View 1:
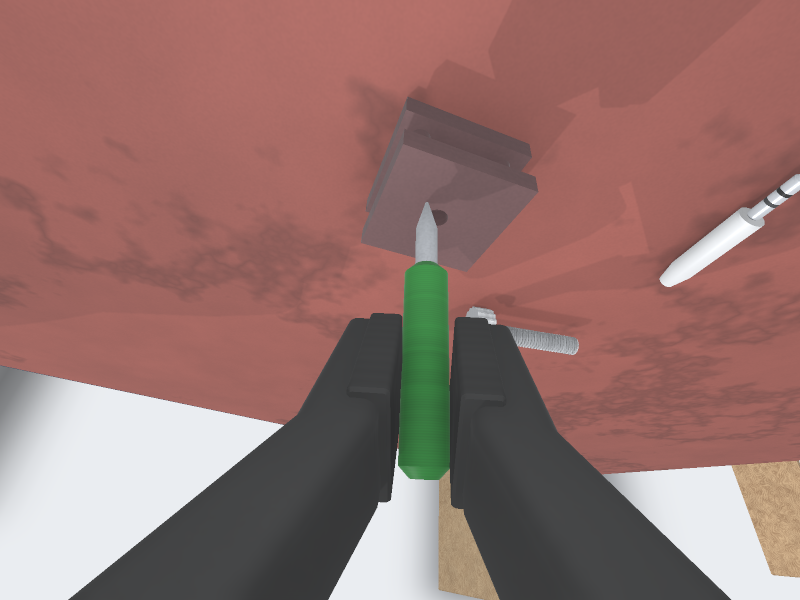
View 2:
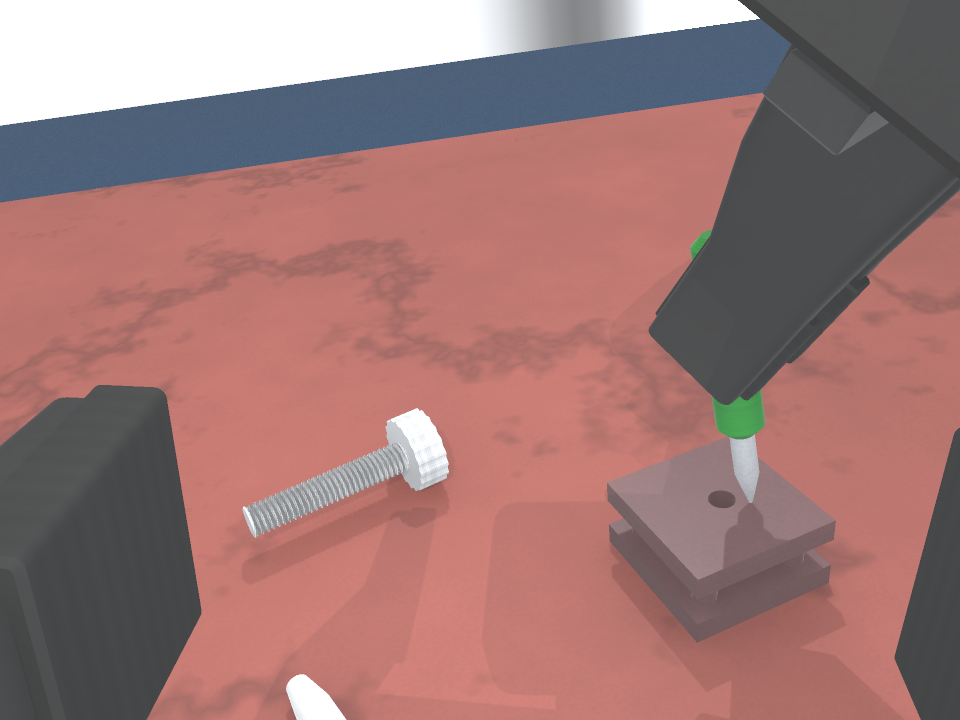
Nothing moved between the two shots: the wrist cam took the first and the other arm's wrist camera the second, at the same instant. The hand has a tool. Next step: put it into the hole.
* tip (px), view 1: x=426, y=202
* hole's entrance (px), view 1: x=436, y=217
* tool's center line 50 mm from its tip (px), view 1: x=424, y=425
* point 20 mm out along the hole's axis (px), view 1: x=435, y=284
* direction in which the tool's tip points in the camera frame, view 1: [0.04, -0.92, 0.40]
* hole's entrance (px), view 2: x=721, y=499
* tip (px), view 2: x=750, y=501
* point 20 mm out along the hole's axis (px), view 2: x=724, y=420
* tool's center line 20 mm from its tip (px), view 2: x=739, y=419
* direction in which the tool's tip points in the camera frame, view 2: [0.23, 0.88, 0.42]
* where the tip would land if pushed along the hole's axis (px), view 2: x=750, y=502
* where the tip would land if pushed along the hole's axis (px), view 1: x=426, y=202
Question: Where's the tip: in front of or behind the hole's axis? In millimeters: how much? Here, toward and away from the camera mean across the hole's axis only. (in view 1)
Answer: in front, 5.3 mm
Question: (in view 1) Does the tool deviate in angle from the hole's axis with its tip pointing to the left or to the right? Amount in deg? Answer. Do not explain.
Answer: left, 1°
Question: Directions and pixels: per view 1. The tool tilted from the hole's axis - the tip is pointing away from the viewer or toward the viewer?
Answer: toward
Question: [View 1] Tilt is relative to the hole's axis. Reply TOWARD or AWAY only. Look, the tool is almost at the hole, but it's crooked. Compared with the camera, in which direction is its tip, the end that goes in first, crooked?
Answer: TOWARD
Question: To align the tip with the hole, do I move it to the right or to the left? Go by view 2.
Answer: left
